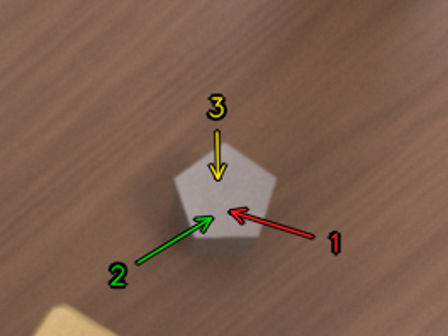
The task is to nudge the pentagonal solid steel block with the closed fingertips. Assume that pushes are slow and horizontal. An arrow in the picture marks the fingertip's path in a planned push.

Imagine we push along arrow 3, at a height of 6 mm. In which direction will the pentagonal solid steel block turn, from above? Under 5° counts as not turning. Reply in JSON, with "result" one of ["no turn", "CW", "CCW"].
{"result": "no turn"}

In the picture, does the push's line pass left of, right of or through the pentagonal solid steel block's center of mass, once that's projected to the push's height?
Through it

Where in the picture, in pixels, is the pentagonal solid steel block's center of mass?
(221, 206)
